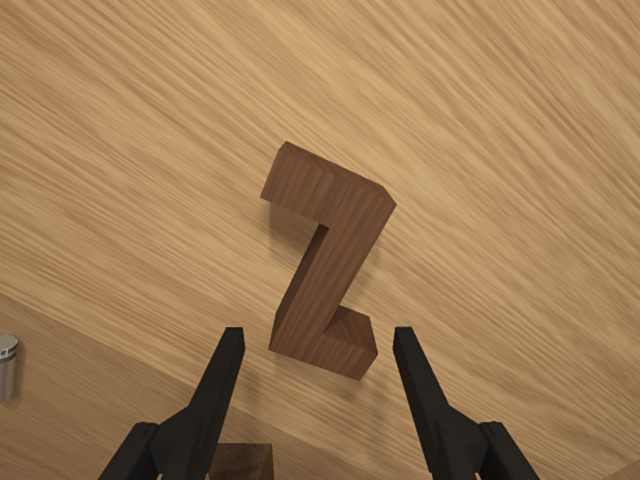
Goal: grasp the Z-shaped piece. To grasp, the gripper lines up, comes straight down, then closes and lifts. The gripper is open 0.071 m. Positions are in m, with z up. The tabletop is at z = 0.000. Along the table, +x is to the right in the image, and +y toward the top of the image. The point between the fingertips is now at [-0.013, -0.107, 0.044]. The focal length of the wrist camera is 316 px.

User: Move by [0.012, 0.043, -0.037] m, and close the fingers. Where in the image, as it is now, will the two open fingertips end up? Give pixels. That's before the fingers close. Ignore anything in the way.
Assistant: [274, 226] and [409, 226]

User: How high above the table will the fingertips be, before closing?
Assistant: 0.007 m

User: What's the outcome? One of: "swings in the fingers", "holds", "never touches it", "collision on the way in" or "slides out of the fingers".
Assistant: holds
